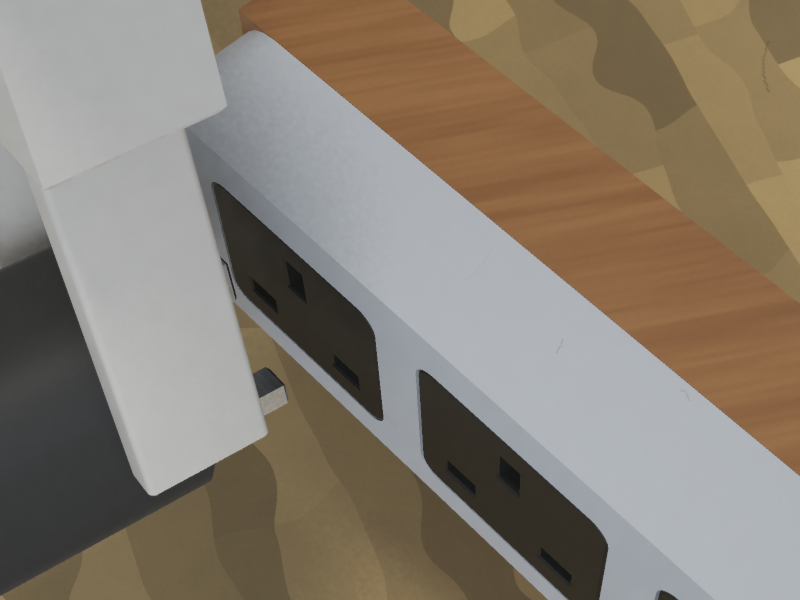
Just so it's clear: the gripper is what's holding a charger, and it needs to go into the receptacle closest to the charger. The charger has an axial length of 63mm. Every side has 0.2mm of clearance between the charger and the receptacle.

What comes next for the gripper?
Swing the charger's back end 11 degrees down in the image, pivoting on its tip. Roll it 19 degrees clockwise, as seen from its back end. Shift the charger 6 mm down in the image. Then slide it straight in.
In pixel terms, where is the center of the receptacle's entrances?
(298, 304)
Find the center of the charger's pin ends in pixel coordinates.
(237, 310)
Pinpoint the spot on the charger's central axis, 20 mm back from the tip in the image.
(133, 362)
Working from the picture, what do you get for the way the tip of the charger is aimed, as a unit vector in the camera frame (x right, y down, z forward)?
[0.83, -0.44, 0.34]
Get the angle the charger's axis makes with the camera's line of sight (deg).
75
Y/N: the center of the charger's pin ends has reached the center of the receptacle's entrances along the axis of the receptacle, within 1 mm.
no
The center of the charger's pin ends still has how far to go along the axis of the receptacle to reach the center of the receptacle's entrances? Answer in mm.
9 mm
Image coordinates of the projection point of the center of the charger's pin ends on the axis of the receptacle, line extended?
(257, 336)
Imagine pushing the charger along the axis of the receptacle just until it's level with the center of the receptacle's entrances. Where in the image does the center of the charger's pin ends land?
(278, 278)
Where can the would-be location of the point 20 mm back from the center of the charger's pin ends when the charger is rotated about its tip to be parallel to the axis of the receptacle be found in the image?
(145, 381)
